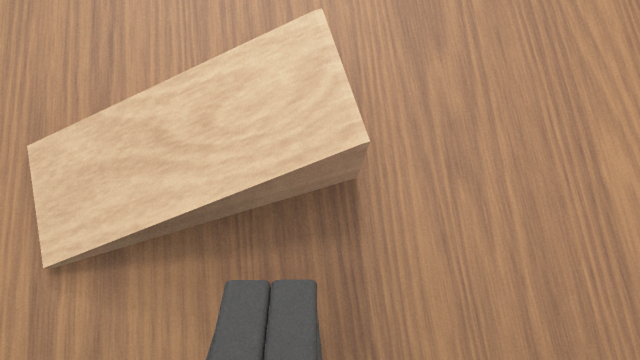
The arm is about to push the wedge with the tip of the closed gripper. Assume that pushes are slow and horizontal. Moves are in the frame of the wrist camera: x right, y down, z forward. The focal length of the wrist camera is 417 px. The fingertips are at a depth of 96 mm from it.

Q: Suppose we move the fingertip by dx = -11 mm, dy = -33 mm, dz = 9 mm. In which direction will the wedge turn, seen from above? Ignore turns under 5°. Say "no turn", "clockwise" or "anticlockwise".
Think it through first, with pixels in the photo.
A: The push goes from (273, 307) to (233, 163).
In the photo, it goes mostly up.
The center of mass is at (227, 139). Projected to the push's height, it's at (224, 134).
The push's line passes through the center of mass.
Pushing up, through the center of mass, slides it with almost no turn.
Answer: no turn
